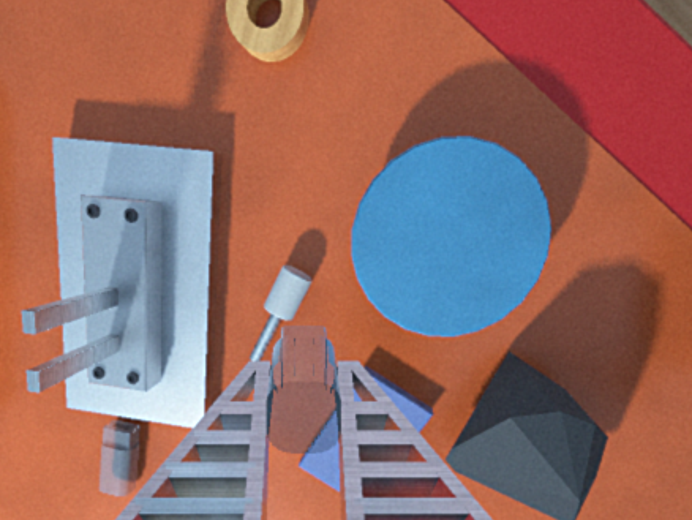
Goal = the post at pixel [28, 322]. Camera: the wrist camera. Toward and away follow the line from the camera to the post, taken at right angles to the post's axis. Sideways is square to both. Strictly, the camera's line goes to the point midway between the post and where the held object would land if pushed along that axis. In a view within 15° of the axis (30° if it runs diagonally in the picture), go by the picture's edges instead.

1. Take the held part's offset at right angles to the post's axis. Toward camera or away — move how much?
77.4 mm away from the camera.
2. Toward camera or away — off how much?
77.4 mm toward the camera.
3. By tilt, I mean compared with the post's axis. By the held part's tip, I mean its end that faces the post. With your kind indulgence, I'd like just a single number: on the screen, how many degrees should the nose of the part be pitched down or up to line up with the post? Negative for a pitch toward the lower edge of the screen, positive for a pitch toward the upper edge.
-11°
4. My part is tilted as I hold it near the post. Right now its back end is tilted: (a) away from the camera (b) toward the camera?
b
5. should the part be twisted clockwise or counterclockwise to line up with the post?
clockwise
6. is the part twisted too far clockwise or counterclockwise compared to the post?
counterclockwise
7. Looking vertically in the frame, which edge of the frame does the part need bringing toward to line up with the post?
The top edge
